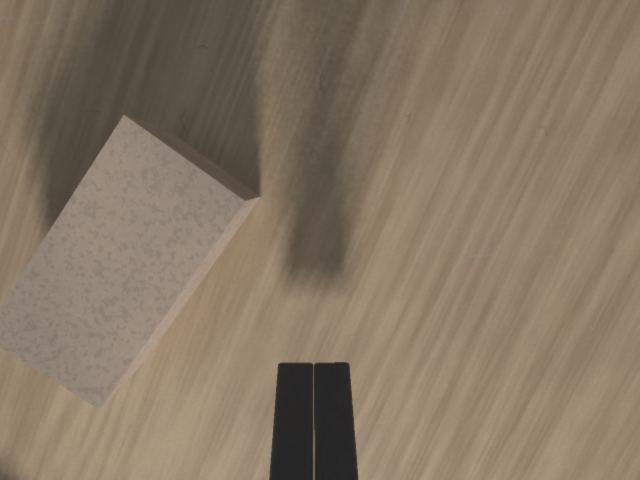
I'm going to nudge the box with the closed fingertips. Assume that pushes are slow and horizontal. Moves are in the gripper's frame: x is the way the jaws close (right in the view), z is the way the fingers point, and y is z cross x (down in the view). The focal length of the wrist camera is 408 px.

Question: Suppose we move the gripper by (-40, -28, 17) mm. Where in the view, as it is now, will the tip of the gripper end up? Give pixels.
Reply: (170, 256)

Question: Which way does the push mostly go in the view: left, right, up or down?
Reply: left

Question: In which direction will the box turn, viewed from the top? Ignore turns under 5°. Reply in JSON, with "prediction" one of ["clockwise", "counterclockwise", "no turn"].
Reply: {"prediction": "counterclockwise"}
